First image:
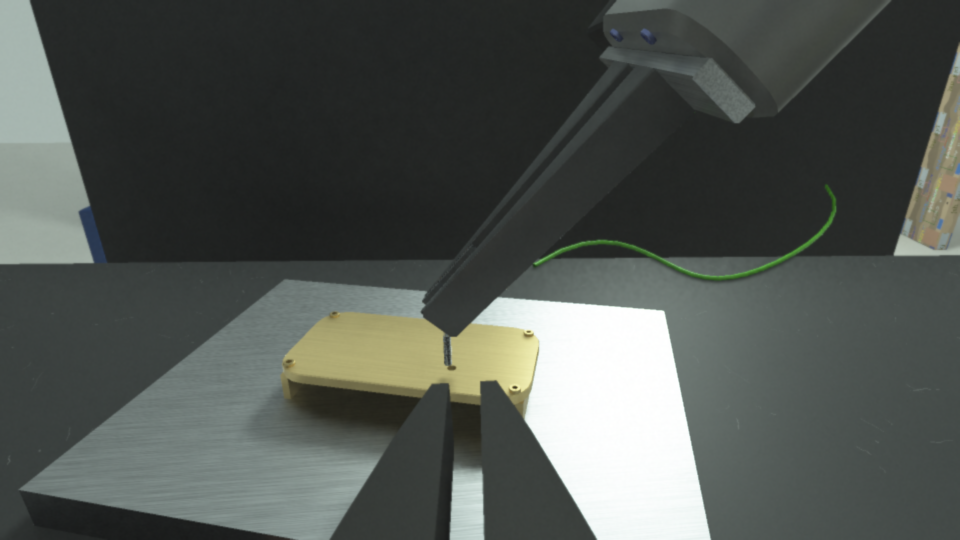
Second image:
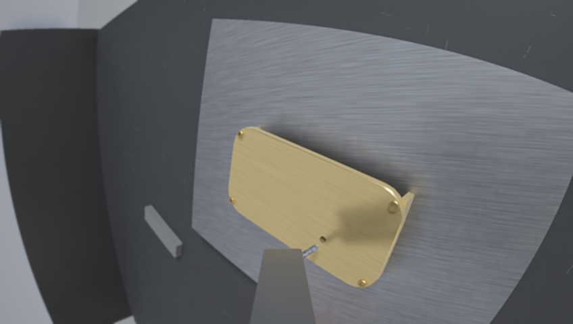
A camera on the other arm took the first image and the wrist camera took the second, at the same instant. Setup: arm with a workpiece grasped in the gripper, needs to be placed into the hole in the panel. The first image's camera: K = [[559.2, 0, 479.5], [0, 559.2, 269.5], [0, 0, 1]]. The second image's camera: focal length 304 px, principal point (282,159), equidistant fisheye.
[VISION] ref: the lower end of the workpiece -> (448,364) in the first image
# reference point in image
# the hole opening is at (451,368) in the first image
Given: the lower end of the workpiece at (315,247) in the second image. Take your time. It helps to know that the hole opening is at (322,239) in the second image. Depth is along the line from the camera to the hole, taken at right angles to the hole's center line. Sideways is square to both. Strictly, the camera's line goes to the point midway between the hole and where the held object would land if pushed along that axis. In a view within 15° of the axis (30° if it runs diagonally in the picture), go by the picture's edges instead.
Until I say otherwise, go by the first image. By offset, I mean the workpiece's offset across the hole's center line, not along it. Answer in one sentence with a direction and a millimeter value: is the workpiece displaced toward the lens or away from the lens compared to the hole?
It is displaced 2.9 mm toward the lens.
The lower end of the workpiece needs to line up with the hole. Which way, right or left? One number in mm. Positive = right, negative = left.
1.4
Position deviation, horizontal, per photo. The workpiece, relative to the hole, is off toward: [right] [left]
Left
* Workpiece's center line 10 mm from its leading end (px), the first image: (447,341)
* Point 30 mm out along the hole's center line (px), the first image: (449,298)
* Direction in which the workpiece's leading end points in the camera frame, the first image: [0.01, 0.92, 0.40]
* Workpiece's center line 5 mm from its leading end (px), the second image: (309,251)
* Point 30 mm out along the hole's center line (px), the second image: (280,265)
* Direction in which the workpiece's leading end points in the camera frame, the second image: [0.65, -0.16, 0.74]
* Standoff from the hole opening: 3.7 mm
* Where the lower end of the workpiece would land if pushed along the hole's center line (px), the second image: (320,244)
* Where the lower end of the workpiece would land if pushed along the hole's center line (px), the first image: (448,372)
